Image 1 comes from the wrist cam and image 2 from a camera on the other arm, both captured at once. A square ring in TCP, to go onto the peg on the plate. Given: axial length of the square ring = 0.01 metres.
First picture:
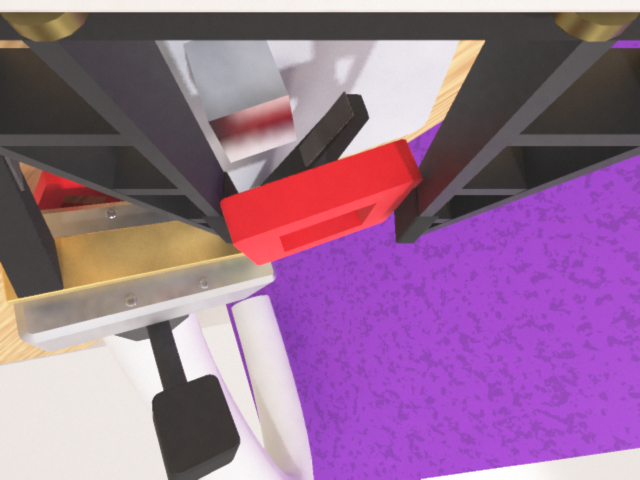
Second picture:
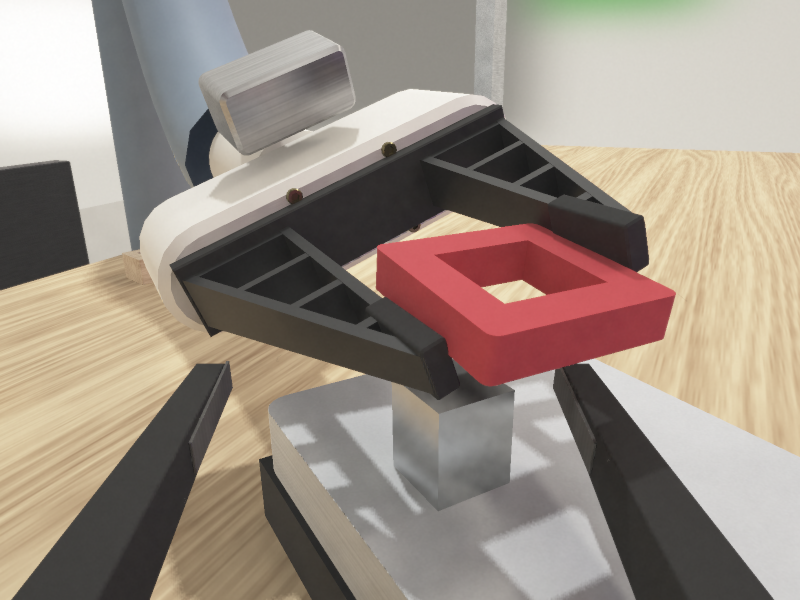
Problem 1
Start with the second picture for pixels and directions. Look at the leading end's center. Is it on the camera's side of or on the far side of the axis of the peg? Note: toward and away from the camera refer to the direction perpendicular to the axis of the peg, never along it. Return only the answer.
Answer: Camera's side
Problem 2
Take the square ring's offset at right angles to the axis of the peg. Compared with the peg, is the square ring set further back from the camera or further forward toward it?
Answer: Further forward
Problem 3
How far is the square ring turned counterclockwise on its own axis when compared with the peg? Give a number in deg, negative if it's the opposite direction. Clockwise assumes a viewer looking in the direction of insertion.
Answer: -2
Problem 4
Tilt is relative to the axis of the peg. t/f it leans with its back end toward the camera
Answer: true
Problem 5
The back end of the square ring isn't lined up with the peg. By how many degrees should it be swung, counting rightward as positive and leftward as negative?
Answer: -4°
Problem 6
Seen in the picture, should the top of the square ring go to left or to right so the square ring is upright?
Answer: left
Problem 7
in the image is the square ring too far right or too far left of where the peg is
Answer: too far right
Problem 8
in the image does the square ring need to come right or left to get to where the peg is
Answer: left
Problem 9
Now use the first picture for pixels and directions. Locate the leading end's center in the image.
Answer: (313, 196)
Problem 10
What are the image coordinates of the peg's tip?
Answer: (257, 131)
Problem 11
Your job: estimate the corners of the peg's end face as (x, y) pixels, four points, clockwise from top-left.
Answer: (208, 121), (288, 94), (296, 140), (230, 162)
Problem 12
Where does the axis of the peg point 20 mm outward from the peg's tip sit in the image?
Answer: (280, 196)
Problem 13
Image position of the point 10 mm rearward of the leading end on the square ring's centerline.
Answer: (325, 229)
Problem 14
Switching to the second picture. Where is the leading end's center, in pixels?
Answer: (511, 311)
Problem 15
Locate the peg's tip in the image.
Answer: (451, 383)
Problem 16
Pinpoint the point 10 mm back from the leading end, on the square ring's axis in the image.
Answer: (517, 268)
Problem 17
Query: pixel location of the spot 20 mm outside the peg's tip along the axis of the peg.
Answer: (452, 302)
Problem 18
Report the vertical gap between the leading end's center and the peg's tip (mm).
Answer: 19.1 mm
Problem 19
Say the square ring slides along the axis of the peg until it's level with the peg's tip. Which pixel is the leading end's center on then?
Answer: (507, 390)
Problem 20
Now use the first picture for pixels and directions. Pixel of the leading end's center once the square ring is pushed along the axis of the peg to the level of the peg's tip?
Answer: (291, 140)
